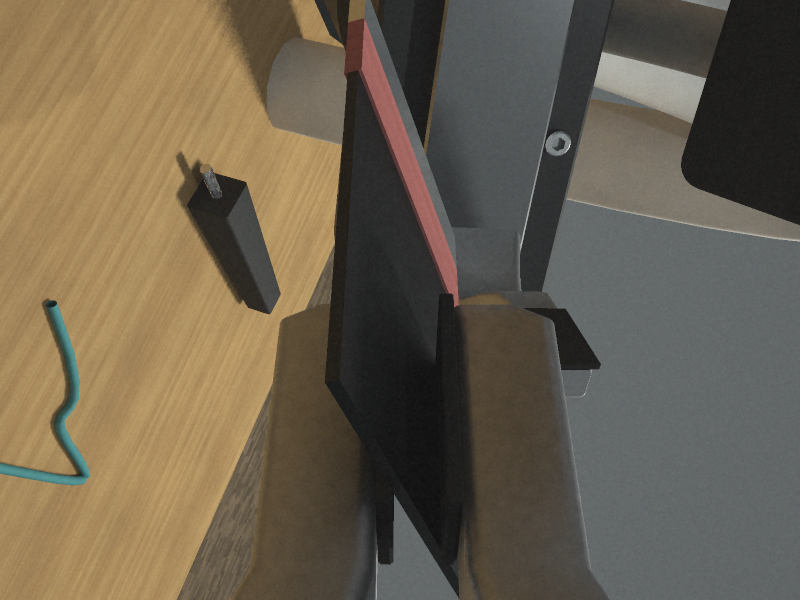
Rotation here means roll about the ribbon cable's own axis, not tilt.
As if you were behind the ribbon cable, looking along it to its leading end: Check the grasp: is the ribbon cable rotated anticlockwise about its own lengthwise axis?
Yes
